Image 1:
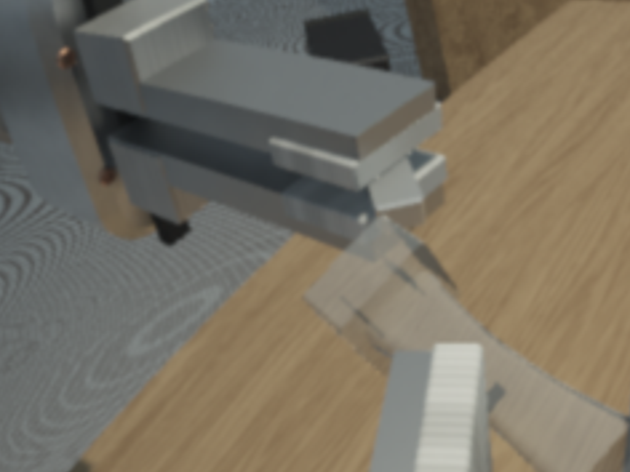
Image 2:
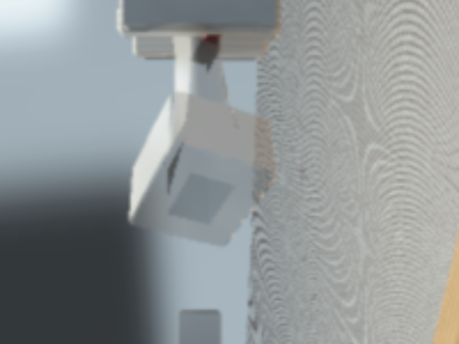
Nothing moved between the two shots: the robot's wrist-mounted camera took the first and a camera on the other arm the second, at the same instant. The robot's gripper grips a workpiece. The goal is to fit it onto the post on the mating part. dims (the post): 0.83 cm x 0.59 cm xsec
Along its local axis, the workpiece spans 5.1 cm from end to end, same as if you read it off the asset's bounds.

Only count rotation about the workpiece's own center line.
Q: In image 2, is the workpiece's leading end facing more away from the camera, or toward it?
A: toward
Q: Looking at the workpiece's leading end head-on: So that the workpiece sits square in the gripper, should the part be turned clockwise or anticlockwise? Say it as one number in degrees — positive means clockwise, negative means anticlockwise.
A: -24
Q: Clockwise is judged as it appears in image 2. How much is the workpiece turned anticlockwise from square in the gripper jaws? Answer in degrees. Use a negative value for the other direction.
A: -24
